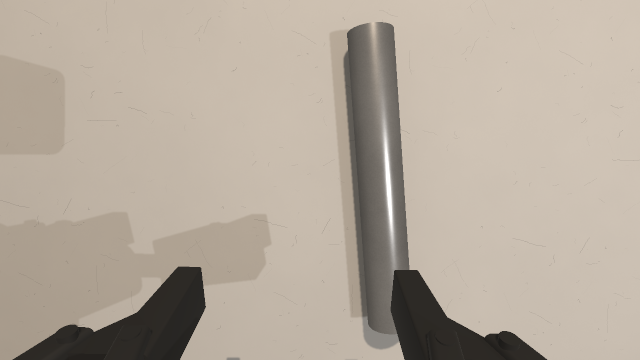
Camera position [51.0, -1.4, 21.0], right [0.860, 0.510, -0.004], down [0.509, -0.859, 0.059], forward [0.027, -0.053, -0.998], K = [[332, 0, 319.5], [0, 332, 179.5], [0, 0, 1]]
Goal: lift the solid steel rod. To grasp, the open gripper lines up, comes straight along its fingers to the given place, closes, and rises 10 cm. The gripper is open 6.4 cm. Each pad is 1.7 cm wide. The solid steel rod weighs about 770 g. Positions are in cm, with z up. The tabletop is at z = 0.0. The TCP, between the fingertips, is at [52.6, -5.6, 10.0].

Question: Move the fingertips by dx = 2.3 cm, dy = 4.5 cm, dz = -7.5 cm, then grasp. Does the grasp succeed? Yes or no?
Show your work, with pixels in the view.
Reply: Open fingertips: [326, 189] and [440, 191]
Their height above the table: 2.5 cm
Way in: clear.
The fingers overlap it by 0.4 cm from their tips.
They meet a corner or a slope.
That's too steep for friction to hold.
Answer: No
